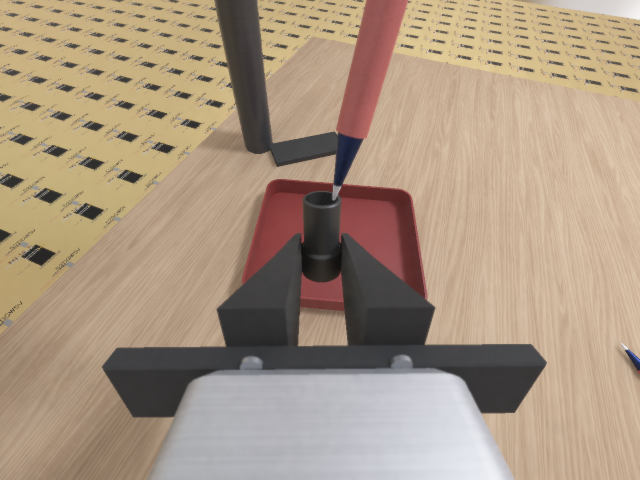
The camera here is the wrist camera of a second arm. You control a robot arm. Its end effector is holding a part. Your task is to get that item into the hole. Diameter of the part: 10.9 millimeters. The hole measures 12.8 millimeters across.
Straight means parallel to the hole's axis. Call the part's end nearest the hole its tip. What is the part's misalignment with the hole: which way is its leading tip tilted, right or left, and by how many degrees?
Left, 12 degrees

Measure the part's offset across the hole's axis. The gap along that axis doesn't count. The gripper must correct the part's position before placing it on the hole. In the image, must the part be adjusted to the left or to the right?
To the left

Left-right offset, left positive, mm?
-4.6 mm

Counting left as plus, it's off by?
-4.6 mm

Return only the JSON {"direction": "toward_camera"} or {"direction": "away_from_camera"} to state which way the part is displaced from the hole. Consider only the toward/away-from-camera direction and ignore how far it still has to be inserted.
{"direction": "toward_camera"}

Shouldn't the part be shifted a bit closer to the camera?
No
